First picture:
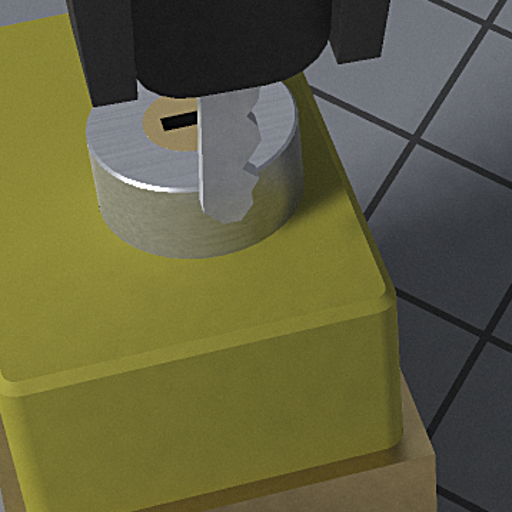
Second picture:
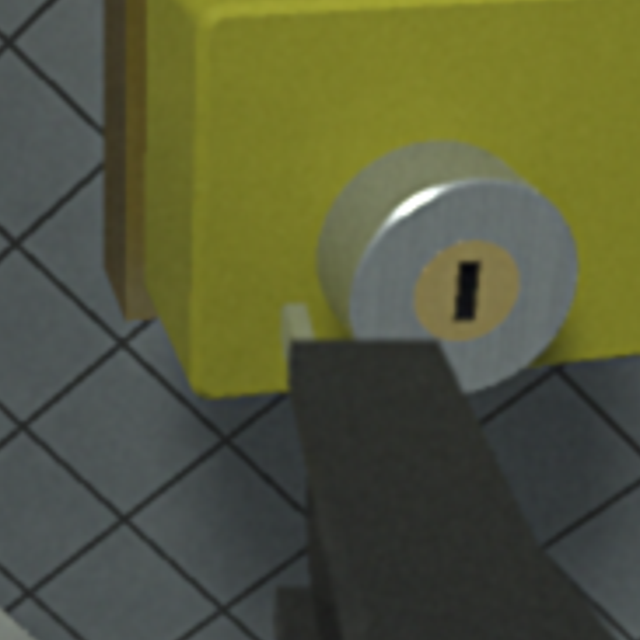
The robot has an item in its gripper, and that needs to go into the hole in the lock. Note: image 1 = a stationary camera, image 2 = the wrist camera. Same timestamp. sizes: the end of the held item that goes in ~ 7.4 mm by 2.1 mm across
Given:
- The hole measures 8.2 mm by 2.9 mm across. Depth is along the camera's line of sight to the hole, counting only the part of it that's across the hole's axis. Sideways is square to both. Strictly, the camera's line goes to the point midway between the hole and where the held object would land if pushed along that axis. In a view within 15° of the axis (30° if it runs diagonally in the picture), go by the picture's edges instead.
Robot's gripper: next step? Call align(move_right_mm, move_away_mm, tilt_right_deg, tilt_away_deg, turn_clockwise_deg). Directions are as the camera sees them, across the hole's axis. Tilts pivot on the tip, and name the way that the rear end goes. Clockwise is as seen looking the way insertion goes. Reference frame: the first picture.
align(-3.4, 22.1, -4, 10, 0)

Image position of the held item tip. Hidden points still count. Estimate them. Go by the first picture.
(230, 215)

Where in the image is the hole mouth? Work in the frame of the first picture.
(191, 118)

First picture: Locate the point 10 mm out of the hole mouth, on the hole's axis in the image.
(183, 60)

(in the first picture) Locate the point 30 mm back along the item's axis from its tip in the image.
(229, 53)

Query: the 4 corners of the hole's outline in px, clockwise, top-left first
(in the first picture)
(160, 118), (218, 106), (223, 119), (164, 131)

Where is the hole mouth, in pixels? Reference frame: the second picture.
(466, 291)

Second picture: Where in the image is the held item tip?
(290, 317)

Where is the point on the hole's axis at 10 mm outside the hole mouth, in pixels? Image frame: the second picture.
(504, 332)

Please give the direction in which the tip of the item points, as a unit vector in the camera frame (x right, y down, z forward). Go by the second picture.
[0.00, -0.36, 0.93]

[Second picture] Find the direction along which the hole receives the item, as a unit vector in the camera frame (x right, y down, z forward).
[-0.18, -0.31, 0.93]

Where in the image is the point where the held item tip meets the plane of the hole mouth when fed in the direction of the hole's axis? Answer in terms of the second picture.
(286, 311)

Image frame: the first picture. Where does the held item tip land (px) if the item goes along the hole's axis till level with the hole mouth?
(231, 224)
